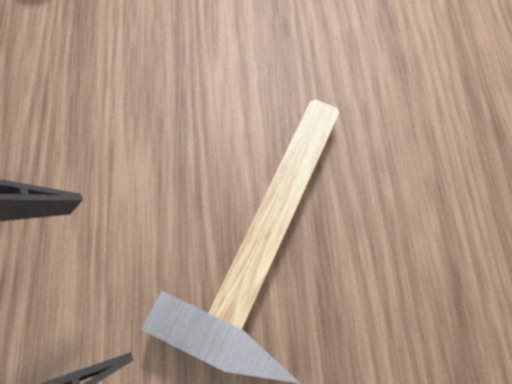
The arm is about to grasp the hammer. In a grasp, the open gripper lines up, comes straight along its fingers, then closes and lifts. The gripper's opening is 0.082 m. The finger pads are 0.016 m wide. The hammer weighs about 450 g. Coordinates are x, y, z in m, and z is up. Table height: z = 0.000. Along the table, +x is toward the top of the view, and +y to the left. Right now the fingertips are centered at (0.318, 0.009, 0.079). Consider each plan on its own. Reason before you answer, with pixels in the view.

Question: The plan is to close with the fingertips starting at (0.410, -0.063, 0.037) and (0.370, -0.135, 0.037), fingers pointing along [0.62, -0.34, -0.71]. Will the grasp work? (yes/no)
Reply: Open fingertips: (242, 151) and (352, 207)
Their height above the table: 0.037 m
Way in: clear.
Between the pads: nothing. They close 0.017 m short of it.
Answer: no

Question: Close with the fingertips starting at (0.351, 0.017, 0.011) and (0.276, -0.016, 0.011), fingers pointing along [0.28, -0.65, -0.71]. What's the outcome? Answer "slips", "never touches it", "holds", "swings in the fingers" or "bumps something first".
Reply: Open fingertips: (125, 244) and (166, 362)
Their height above the table: 0.011 m
Way in: clear.
The fingers overlap it by 0.013 m from their tips.
They meet a corner or a slope.
That's too steep for friction to hold.
Answer: slips
